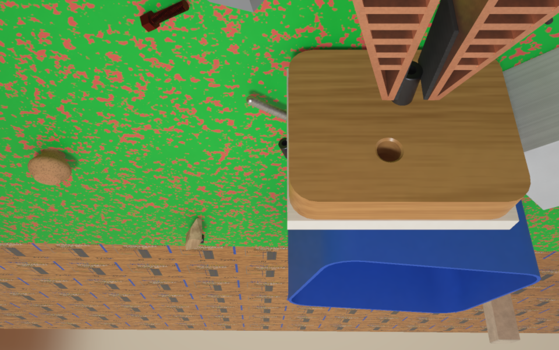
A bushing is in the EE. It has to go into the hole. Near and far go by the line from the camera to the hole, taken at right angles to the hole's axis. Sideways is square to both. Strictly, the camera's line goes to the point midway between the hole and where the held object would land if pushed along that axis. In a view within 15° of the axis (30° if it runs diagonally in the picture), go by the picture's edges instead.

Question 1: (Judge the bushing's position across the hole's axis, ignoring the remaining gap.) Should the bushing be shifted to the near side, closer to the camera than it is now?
No

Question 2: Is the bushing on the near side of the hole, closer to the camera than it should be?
Yes

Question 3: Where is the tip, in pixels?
(401, 96)

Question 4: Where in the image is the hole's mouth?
(389, 149)

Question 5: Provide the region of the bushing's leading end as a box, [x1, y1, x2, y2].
[389, 86, 413, 105]

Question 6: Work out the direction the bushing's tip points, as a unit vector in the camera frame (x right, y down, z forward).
[0.00, 0.47, 0.88]

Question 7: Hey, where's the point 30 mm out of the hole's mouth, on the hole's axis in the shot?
(404, 110)

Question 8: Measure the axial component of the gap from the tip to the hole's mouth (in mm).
41.1

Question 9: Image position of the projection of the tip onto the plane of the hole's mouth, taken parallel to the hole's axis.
(381, 152)
